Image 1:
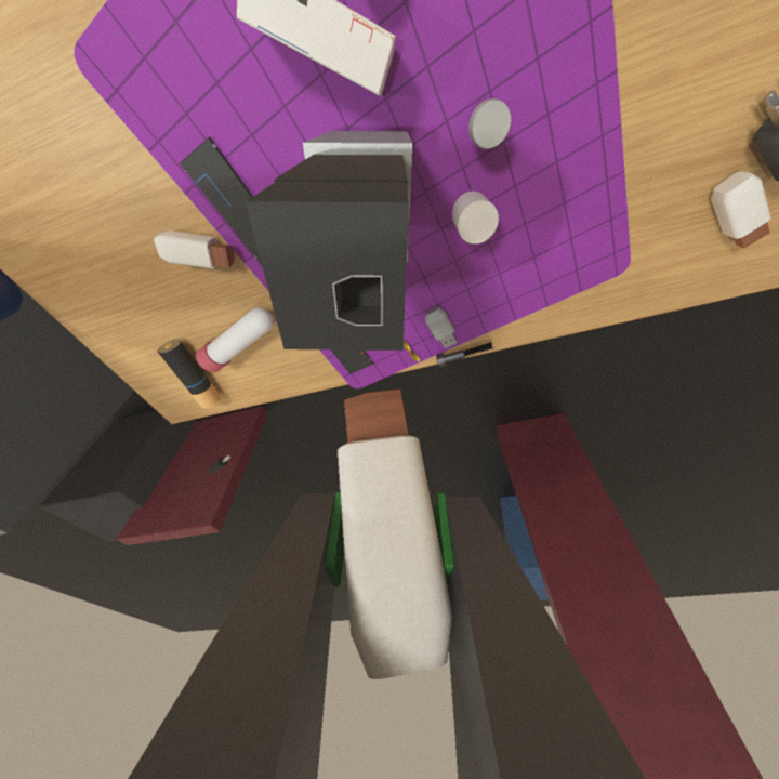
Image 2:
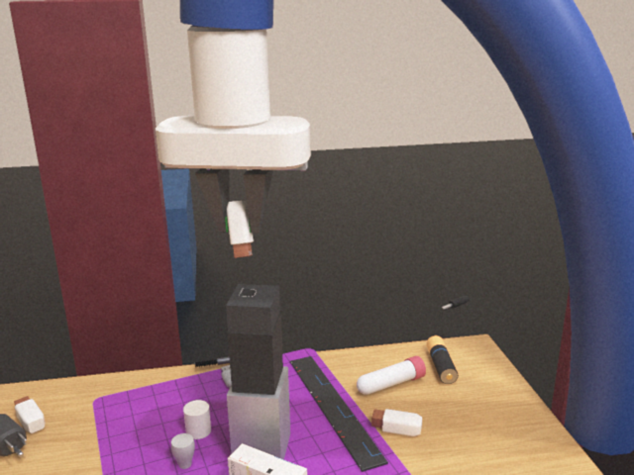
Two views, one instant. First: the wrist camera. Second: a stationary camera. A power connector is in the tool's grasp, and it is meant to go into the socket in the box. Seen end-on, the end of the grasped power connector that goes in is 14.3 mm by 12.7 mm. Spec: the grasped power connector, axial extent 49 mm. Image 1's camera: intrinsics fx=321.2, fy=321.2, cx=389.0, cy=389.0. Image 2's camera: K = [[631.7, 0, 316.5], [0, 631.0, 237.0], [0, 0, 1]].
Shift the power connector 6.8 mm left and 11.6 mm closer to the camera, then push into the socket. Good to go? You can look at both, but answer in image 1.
No. Tilt the power connector's back end 11 degrees left and 19 degrees closer to the camera, pivoting on its tip. Then make that move, and push it straight in.
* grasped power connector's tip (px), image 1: x=372, y=405
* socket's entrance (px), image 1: x=358, y=301
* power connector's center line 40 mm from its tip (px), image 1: x=397, y=600
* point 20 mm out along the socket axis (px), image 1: x=351, y=340
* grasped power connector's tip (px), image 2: x=243, y=256
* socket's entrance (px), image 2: x=247, y=292
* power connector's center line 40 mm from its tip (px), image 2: x=238, y=211
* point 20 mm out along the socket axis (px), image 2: x=246, y=272
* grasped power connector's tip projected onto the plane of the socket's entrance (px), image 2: x=245, y=286
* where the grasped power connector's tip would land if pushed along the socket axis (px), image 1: x=377, y=339

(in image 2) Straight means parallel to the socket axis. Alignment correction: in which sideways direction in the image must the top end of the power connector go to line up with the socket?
Right

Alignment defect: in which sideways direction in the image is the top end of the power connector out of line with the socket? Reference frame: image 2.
Left
